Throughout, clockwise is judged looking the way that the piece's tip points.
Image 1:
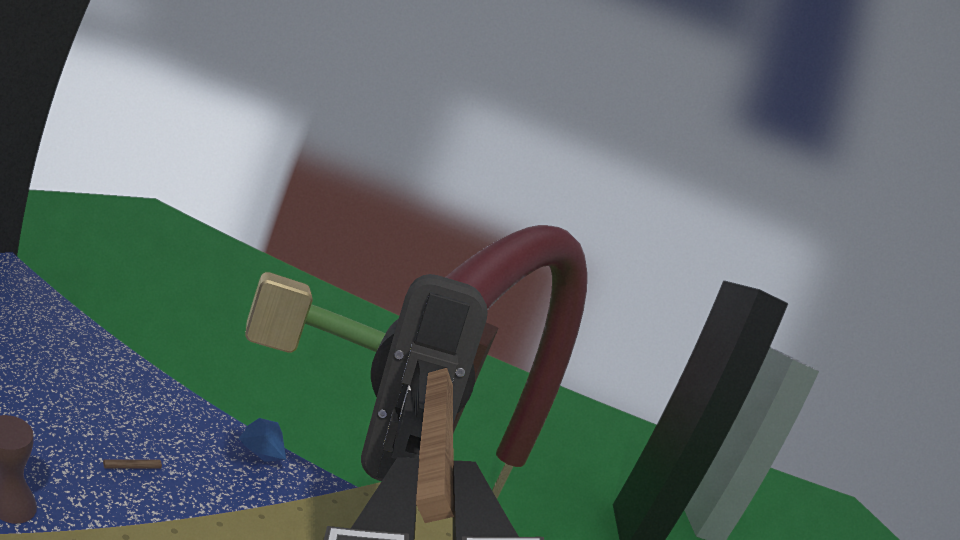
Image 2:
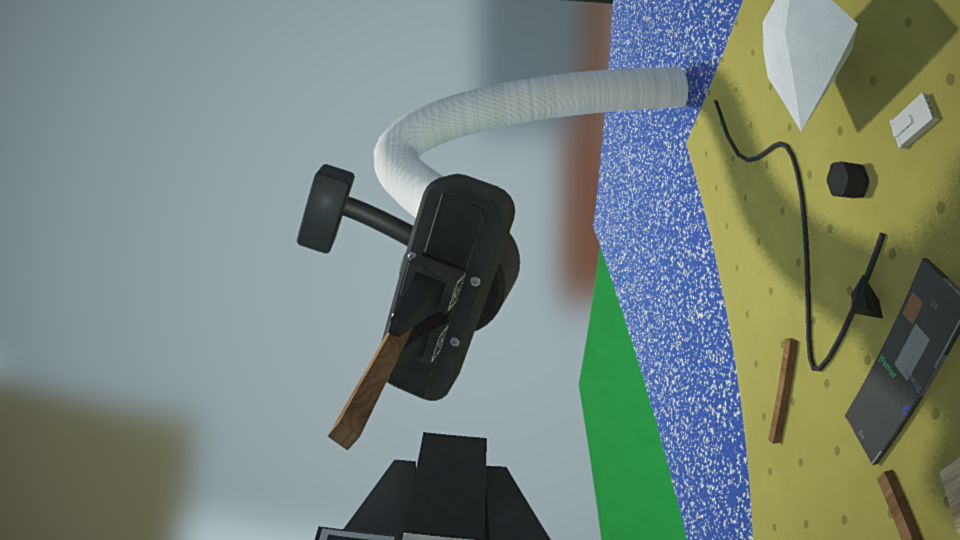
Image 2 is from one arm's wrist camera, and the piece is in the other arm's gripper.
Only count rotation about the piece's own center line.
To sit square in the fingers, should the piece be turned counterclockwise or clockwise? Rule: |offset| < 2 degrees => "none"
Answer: Clockwise

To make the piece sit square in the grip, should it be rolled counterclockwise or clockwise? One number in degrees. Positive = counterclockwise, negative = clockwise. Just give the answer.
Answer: -21
